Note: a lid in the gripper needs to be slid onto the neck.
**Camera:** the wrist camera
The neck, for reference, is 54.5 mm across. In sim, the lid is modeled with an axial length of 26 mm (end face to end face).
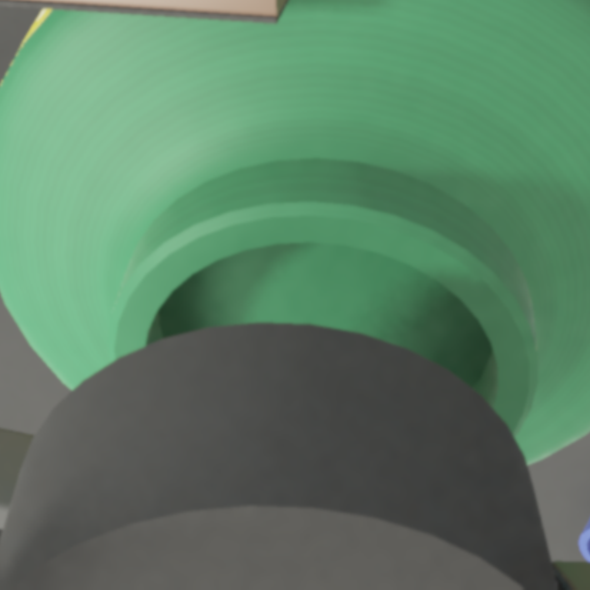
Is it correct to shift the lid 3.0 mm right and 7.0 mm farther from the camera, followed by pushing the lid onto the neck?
Not yet. That move goes the wrong way. Tilt the lid's tail end 5 deg left and 6 deg farther from the camera, pivoting on its leading end. Move the lid 3.0 mm right and 7.0 mm closer to the camera. Then guide it straight on.
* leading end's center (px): [275, 525]
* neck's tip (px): [318, 380]
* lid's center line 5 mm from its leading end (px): [274, 559]
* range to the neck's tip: 14.2 cm
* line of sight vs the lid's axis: 47 deg
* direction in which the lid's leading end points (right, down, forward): [0.01, -0.54, 0.84]
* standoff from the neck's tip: 17.5 mm
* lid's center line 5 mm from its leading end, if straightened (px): [270, 561]
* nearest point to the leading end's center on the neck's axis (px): [306, 491]
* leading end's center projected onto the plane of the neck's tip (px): [290, 414]
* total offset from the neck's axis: 7.6 mm
